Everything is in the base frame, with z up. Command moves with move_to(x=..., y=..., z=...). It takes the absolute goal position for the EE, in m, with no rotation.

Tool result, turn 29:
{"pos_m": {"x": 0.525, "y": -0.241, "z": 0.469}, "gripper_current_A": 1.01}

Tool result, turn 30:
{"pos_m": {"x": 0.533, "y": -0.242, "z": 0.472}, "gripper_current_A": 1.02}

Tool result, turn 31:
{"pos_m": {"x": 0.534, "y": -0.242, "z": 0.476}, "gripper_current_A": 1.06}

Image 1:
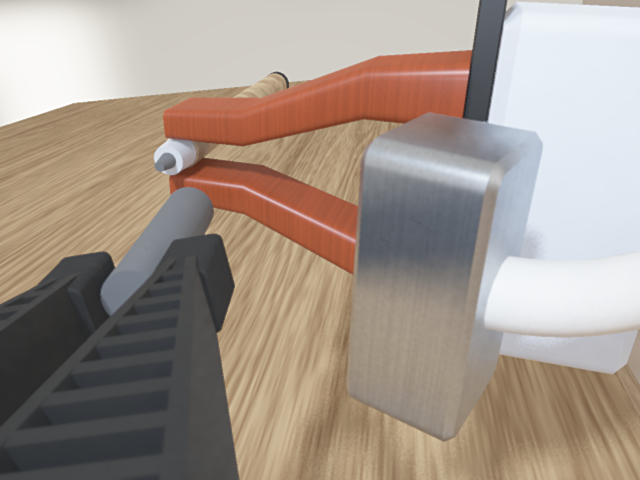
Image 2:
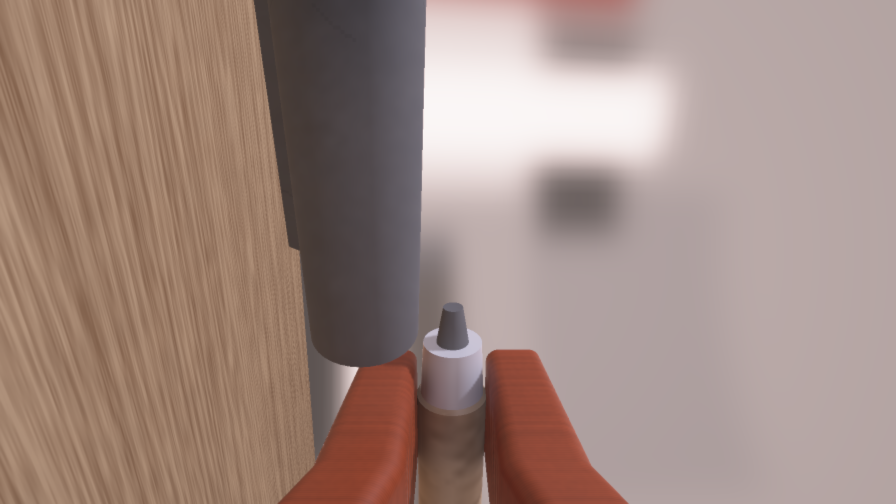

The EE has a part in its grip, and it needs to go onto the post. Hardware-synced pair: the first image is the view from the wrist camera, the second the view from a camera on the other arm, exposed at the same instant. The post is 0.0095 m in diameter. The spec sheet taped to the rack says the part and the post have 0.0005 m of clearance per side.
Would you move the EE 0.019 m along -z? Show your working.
Now at {"x": 0.534, "y": -0.242, "z": 0.476}
Move by {"x": 0.000, "y": 0.000, "z": -0.019}
x: 0.534 + 0.000 = 0.534
y: -0.242 + 0.000 = -0.242
z: 0.476 - 0.019 = 0.457
So: move_to(x=0.534, y=-0.242, z=0.457)
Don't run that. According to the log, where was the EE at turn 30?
{"x": 0.533, "y": -0.242, "z": 0.472}
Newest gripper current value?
1.06 A
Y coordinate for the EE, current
-0.242
